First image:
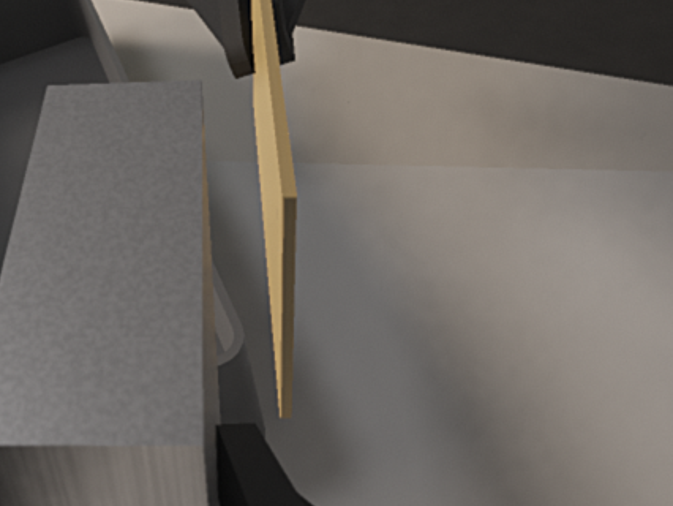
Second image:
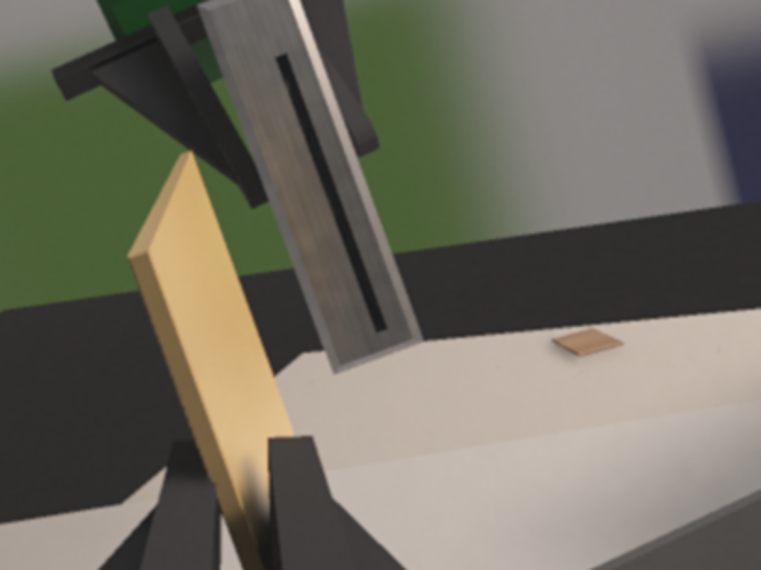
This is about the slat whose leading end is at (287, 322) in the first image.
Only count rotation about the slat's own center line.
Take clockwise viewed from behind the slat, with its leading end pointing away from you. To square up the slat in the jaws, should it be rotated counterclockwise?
no
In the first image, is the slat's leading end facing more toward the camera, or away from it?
toward
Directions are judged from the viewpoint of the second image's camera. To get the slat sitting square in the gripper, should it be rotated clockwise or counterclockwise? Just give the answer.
clockwise
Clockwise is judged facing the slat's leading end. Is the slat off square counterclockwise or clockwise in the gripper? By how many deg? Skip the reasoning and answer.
18° clockwise
